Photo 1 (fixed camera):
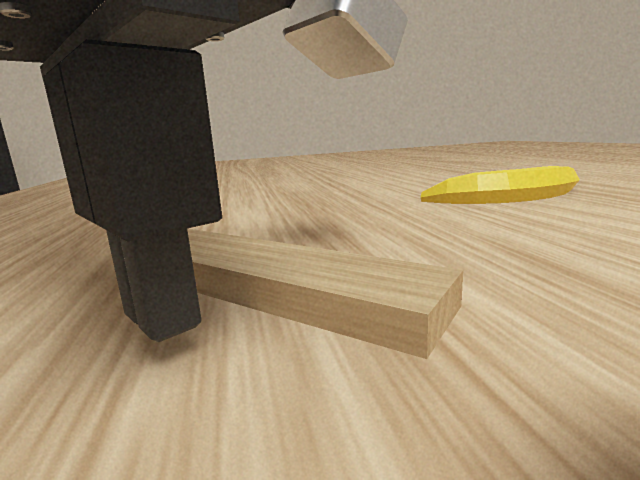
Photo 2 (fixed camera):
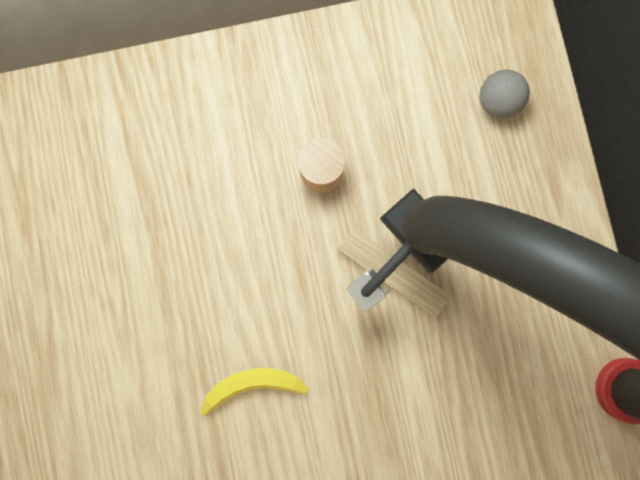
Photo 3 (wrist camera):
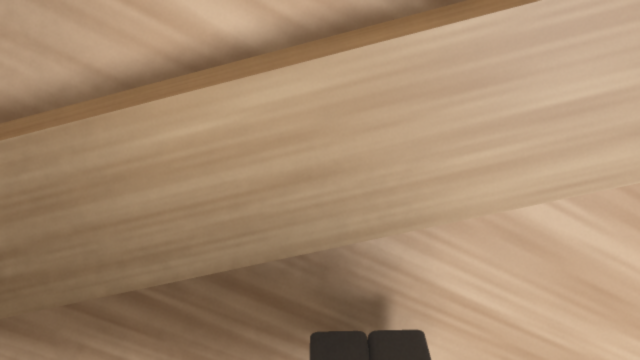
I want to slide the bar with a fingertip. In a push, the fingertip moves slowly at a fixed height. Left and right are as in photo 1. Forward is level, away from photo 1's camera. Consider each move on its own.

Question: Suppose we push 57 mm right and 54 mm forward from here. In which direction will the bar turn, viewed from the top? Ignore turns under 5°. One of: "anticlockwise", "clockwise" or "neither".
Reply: anticlockwise

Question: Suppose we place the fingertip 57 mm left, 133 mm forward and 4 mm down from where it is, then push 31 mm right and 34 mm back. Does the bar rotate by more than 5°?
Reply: No

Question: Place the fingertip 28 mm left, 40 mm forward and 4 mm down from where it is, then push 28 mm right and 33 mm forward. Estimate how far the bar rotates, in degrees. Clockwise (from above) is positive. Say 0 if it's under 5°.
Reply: 20

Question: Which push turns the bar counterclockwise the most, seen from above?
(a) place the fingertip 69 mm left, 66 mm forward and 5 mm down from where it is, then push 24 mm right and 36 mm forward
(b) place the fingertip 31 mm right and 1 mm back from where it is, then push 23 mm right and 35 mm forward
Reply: (b)

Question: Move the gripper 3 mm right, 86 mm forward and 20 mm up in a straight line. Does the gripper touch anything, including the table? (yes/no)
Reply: no

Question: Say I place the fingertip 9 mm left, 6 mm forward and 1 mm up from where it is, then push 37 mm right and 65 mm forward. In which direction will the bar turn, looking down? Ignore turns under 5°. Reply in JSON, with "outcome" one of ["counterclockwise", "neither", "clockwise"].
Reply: {"outcome": "clockwise"}

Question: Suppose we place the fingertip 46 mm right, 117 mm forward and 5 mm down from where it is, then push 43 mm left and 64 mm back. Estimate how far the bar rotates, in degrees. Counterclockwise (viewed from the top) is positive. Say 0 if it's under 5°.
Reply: 21

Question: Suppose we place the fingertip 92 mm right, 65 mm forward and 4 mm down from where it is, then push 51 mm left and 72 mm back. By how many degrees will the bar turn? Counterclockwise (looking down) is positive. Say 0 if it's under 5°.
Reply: -37

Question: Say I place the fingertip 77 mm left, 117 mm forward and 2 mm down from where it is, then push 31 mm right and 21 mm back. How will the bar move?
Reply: It slides along with almost no turn.

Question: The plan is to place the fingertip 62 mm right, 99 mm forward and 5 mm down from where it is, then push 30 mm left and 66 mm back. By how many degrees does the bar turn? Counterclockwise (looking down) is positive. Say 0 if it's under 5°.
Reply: -22

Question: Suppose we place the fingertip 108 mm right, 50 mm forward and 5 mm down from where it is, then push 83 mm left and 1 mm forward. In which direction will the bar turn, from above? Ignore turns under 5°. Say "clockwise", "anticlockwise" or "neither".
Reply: clockwise
